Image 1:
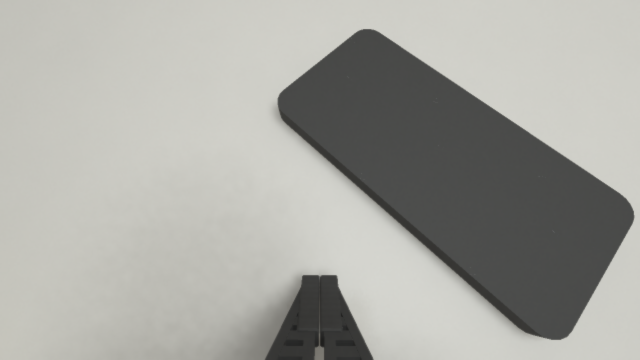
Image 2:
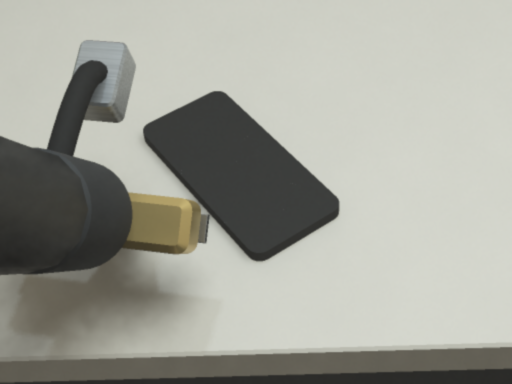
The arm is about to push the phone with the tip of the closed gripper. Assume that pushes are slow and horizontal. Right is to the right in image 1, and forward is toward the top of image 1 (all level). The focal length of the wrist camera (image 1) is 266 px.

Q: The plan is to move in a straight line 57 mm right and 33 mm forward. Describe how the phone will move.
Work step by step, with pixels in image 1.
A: The push goes from (319, 282) to (445, 203).
In image 1, it goes mostly right.
The center of mass is at (436, 154).
The push's line passes below the center of mass.
Pushing right, below the center of mass, turns it counterclockwise.
Answer: It slides, and turns counterclockwise by about 15° (seen from above).
